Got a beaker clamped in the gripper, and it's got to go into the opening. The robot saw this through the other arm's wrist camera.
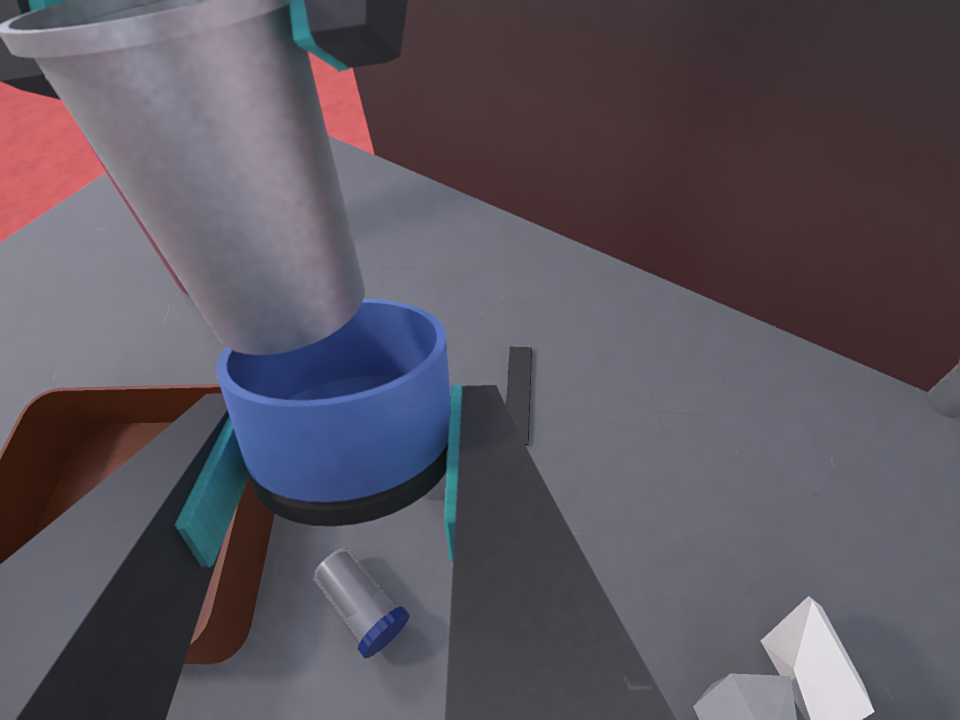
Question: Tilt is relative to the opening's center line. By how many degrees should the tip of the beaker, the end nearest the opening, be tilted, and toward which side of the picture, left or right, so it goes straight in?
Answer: 8° to the left
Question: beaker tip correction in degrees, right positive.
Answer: -8
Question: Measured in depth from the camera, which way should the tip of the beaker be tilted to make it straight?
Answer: Toward the camera
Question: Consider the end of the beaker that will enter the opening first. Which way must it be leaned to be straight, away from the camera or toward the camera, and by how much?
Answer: Toward the camera, 11°
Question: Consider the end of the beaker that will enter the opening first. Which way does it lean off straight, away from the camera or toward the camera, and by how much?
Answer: Away from the camera, 11°
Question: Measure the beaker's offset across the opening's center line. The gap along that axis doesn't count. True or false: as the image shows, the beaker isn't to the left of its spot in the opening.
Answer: False
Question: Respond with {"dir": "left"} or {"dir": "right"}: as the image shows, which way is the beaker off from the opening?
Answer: {"dir": "left"}
